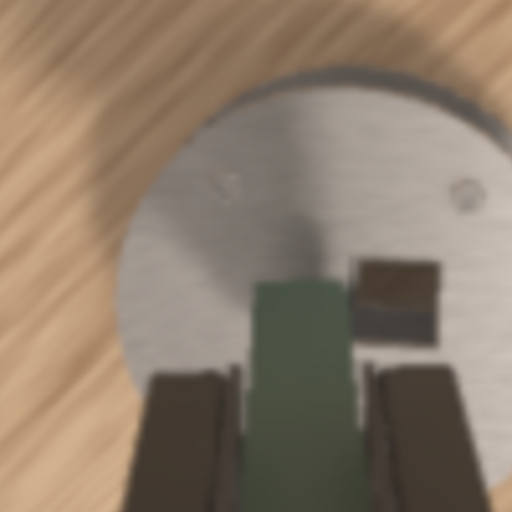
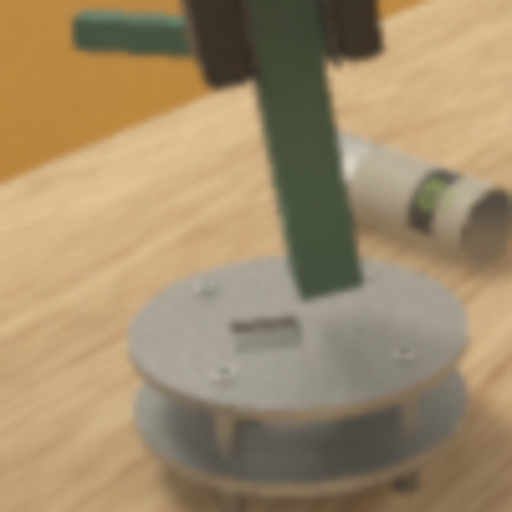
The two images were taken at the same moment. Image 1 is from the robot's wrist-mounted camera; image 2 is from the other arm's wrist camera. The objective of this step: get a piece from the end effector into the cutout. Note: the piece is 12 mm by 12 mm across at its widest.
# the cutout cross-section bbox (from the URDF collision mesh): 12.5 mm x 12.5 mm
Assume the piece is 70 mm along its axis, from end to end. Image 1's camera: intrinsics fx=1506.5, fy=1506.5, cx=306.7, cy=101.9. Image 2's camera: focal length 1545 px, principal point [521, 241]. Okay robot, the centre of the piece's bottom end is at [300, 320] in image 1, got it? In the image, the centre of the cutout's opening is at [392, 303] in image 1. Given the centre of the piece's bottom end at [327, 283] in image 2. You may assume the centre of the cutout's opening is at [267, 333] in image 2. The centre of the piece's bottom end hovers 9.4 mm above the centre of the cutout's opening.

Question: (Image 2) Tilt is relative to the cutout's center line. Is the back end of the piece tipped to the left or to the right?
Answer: left

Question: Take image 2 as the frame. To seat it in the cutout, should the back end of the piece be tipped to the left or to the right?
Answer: right

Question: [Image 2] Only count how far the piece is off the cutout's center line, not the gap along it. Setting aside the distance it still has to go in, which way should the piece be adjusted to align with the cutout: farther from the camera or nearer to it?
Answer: Nearer

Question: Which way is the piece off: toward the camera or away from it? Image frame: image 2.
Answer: Away from the camera, 1 mm.

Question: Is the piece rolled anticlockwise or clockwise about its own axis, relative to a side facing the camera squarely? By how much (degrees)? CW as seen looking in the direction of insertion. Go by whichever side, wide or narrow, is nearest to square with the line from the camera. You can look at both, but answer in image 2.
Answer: Hard to tell from this view: probably between 12° clockwise and 25° anticlockwise. I'd look again from closer, or from another side.

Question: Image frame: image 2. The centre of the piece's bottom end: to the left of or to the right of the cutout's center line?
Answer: Right

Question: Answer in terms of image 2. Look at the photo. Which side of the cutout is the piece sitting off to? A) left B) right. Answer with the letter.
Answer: B
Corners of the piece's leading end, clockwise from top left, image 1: [260, 284], [339, 282], [340, 356], [262, 358]
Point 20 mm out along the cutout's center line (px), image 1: [381, 360]
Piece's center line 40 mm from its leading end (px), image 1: [304, 461]
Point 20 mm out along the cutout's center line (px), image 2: [263, 236]
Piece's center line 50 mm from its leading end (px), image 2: [280, 29]
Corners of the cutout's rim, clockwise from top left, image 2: [230, 322], [295, 315], [305, 345], [237, 352]
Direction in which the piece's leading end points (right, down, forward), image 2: [0.11, 0.90, 0.43]
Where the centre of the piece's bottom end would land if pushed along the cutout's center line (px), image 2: [328, 327]
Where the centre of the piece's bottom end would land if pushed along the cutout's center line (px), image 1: [309, 296]

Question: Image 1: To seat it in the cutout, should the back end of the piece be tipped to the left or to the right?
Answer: left

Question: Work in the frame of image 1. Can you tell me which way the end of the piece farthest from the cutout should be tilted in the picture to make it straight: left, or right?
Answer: Left
